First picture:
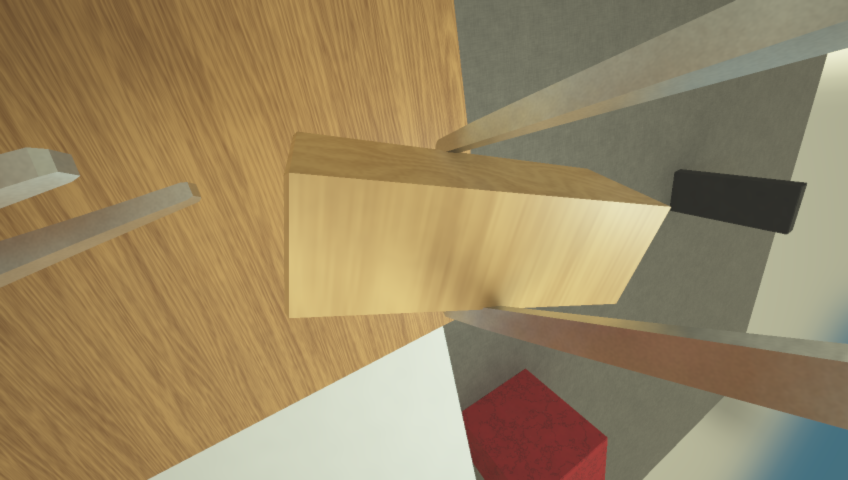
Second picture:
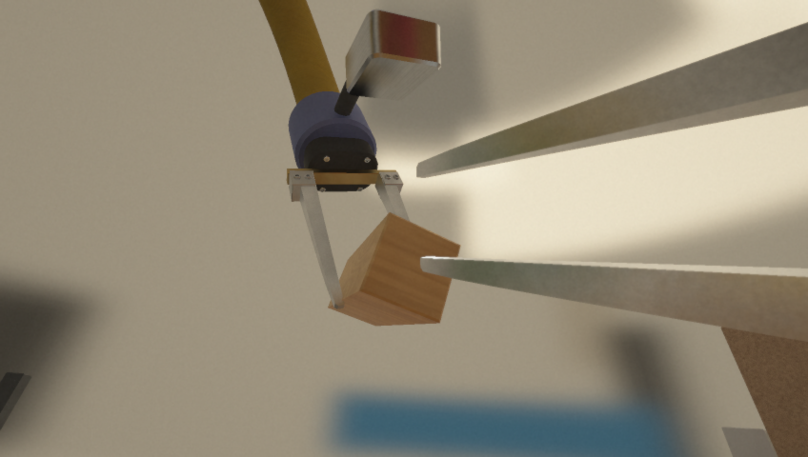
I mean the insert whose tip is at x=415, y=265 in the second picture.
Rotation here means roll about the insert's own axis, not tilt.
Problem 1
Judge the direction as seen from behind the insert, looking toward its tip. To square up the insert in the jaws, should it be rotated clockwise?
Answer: yes
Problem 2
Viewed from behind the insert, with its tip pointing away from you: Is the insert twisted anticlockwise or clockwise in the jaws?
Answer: anticlockwise
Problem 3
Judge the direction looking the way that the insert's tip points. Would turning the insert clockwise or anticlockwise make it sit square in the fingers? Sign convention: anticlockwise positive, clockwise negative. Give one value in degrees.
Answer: -30
